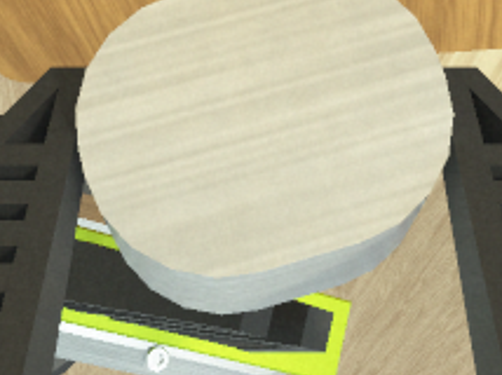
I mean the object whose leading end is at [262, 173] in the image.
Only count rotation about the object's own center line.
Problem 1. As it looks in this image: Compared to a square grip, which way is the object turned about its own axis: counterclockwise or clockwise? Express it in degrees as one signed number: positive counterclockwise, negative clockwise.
+17

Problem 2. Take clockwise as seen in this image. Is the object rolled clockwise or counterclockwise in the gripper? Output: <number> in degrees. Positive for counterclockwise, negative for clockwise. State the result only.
+17

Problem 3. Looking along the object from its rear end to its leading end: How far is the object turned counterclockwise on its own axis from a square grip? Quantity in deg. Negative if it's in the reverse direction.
+17
